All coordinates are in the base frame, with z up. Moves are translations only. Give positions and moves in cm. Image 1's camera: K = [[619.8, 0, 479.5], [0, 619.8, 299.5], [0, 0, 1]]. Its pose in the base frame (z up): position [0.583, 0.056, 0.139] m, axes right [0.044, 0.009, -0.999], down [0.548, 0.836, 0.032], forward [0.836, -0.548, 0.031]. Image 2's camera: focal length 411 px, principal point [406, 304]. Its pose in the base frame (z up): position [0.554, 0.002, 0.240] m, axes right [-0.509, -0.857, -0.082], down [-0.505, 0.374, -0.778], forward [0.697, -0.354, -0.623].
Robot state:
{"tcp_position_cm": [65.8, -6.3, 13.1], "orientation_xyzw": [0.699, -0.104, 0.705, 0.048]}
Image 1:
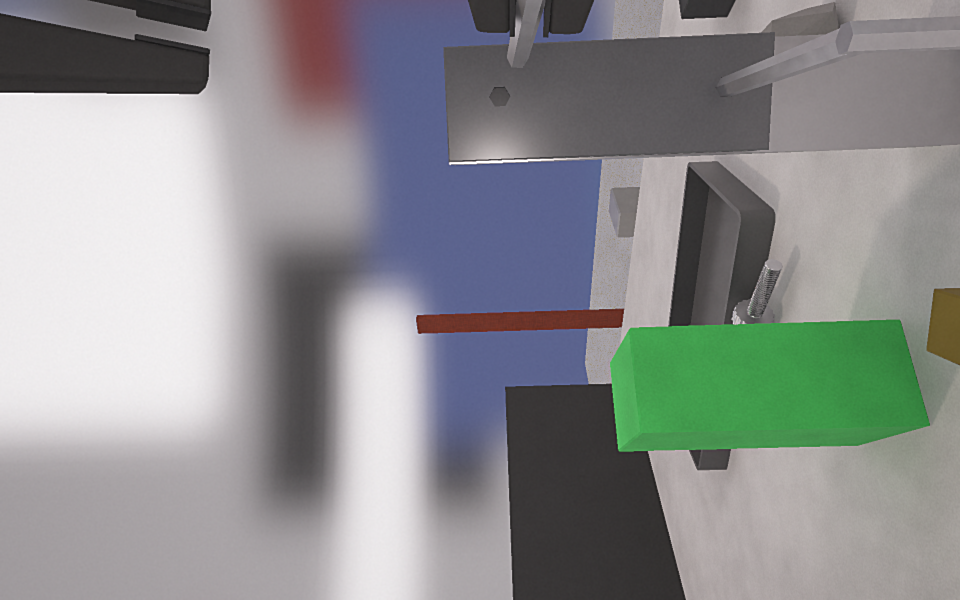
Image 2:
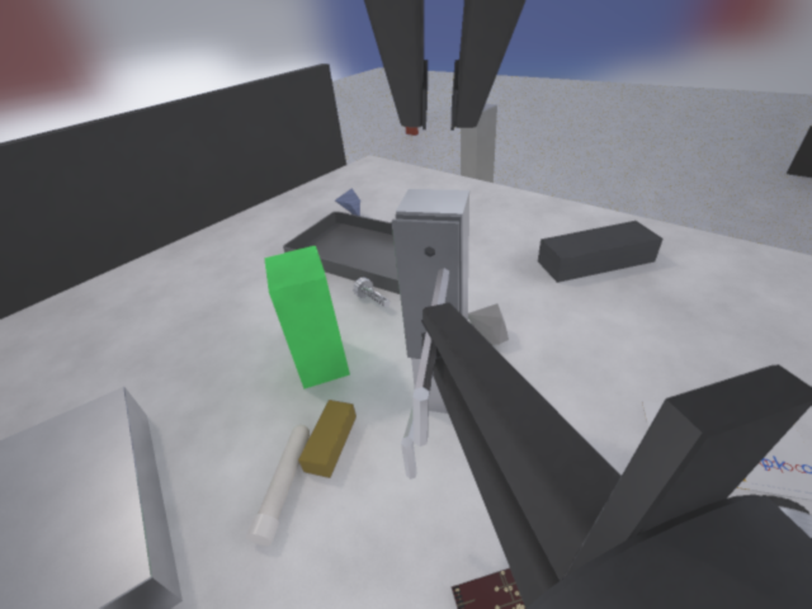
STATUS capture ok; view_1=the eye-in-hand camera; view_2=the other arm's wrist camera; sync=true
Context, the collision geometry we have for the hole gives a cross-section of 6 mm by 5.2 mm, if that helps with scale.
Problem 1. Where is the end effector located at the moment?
[65.8, -6.3, 13.1]

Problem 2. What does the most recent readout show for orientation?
[0.699, -0.104, 0.705, 0.048]

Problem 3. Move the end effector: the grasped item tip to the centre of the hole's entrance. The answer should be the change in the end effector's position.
[1.3, -0.1, 0.5]

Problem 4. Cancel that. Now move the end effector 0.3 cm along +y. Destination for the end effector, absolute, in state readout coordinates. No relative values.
[65.8, -6.0, 13.1]
